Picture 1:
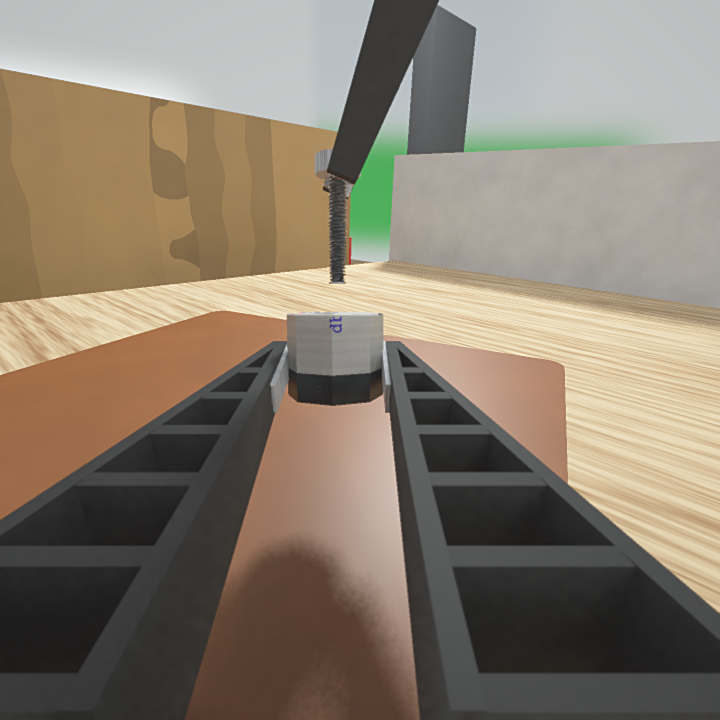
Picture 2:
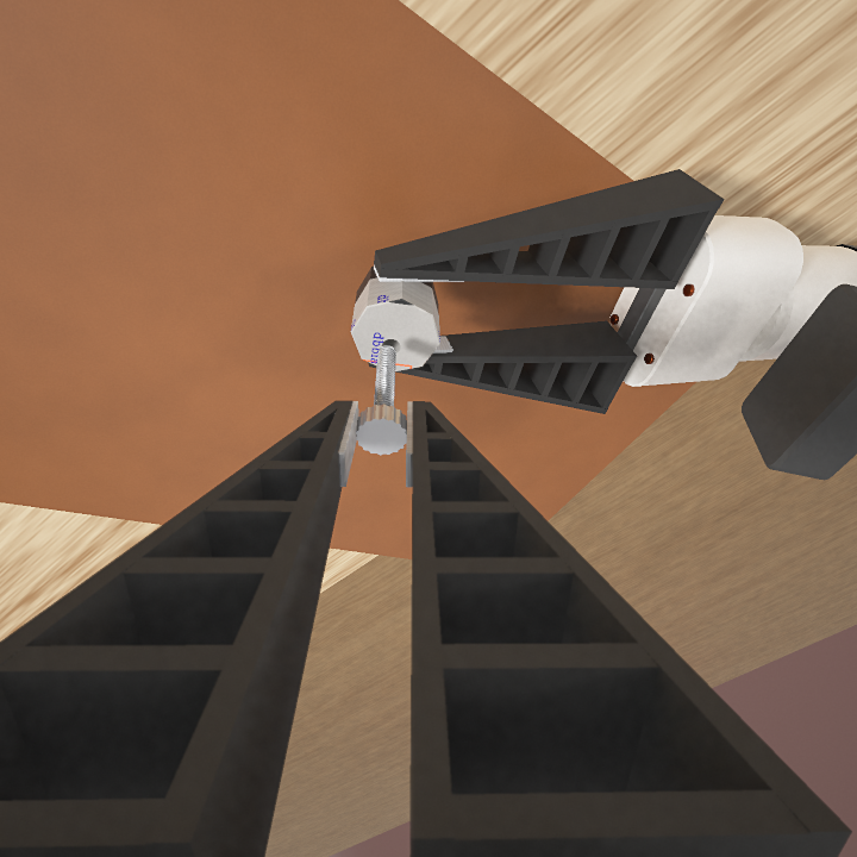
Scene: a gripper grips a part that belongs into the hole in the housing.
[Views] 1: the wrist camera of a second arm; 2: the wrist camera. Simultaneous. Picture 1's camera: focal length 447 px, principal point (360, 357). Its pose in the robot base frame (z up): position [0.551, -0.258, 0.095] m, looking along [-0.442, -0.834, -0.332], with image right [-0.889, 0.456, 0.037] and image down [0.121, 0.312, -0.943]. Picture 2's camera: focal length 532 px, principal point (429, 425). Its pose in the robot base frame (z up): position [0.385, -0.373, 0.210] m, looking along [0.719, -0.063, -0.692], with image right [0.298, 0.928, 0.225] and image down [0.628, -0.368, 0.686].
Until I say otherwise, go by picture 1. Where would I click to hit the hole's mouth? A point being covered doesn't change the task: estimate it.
(323, 313)
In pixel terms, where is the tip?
(337, 283)
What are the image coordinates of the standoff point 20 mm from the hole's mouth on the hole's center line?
(322, 249)
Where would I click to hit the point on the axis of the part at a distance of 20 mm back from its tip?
(337, 219)
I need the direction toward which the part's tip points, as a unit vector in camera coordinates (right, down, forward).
[-0.01, 0.99, 0.13]
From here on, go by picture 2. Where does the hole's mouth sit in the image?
(391, 346)
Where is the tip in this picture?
(387, 352)
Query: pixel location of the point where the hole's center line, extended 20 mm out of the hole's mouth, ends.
(389, 384)
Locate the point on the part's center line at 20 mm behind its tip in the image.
(384, 392)
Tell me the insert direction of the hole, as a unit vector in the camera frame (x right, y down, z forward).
[-0.02, -0.71, 0.71]
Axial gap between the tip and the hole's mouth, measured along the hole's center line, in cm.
0.93 cm
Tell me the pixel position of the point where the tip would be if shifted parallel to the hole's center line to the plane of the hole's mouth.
(388, 335)
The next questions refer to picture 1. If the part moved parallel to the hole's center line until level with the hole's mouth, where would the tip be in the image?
(337, 313)
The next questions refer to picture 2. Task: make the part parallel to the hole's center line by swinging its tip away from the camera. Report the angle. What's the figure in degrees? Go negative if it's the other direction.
-1
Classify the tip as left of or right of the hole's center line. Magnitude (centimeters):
Left, 0.12 cm
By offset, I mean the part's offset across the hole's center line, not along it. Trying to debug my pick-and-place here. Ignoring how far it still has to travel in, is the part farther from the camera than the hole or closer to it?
Closer
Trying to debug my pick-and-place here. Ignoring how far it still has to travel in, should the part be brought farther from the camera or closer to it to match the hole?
Farther
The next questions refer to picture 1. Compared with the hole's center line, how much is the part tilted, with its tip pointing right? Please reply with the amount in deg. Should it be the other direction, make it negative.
-1
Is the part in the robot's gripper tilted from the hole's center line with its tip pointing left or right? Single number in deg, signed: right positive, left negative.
-1
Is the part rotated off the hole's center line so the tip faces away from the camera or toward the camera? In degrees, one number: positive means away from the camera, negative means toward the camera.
0
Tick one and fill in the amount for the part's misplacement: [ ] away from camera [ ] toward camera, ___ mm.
Away from camera, 1.2 mm
